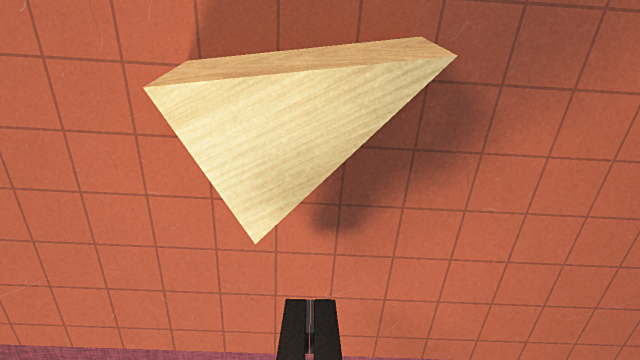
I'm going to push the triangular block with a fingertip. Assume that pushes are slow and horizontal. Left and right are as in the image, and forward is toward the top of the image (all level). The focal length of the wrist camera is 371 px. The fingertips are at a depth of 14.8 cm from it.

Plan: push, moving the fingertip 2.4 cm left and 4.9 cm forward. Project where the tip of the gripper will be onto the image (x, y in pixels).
(236, 205)

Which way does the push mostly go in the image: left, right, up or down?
up

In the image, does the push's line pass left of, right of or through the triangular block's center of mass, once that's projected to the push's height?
Left of it

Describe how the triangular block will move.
It slides, and turns clockwise by about 20° (seen from above).

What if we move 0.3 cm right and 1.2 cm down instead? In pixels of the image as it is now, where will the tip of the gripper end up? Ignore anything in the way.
(316, 289)
